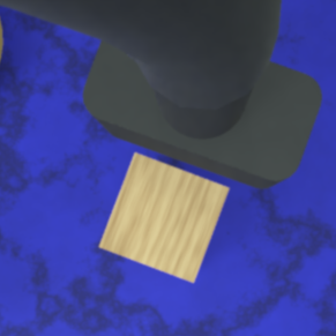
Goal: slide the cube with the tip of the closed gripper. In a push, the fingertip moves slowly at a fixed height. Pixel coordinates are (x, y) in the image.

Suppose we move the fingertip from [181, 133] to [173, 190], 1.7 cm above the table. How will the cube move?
It slides along with almost no turn.
